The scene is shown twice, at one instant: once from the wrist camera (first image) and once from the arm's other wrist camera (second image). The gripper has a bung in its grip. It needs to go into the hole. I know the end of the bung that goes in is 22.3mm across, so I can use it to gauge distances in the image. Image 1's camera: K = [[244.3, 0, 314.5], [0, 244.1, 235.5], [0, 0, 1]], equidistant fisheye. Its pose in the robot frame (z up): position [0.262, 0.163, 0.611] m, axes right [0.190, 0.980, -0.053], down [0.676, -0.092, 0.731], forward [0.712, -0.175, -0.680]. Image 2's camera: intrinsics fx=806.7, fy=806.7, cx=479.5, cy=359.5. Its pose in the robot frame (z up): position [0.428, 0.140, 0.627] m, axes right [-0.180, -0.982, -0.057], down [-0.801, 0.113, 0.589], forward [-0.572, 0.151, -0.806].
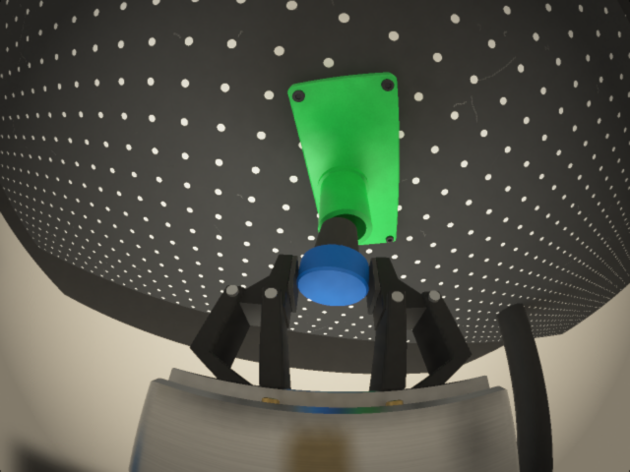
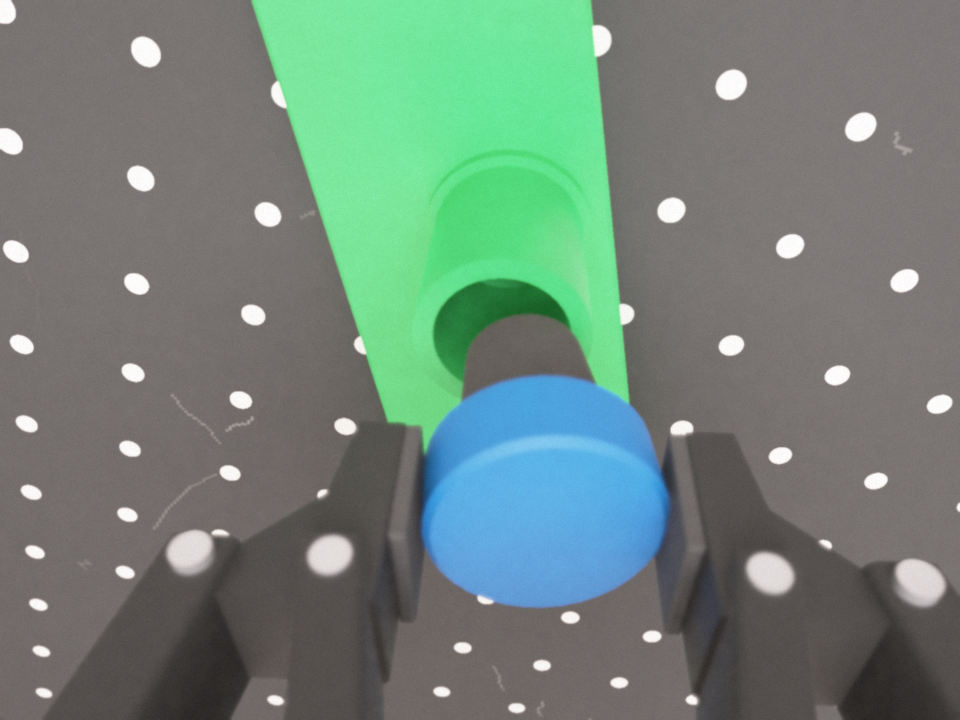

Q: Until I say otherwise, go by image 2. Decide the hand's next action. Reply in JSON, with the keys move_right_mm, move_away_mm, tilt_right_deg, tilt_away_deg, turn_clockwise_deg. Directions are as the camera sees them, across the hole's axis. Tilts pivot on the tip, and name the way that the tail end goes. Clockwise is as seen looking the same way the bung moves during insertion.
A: {"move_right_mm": -3.8, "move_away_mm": -2.4, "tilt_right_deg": -5, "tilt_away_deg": 0, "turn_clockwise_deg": 0}
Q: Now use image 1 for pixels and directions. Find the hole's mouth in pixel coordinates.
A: (345, 229)
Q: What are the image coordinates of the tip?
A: (338, 230)
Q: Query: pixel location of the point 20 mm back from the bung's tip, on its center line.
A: (335, 261)
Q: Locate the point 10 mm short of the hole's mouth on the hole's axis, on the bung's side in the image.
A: (346, 243)
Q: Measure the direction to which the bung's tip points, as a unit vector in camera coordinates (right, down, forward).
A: [0.14, -0.72, 0.68]
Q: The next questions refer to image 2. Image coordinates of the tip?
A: (524, 363)
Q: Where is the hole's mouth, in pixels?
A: (501, 338)
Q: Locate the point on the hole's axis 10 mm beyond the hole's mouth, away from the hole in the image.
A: (499, 375)
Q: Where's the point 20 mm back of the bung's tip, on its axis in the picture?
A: (535, 448)
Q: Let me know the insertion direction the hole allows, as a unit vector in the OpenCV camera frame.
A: [0.06, -0.59, 0.81]
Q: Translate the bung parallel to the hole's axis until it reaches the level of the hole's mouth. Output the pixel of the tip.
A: (524, 351)
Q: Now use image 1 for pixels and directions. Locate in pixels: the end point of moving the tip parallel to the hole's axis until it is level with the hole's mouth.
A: (338, 226)
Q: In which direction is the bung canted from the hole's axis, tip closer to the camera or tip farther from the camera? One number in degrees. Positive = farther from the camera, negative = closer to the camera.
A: 1
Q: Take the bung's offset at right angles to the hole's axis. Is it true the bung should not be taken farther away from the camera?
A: No
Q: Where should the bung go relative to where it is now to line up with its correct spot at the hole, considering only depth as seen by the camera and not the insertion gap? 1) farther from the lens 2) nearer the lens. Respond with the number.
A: 1
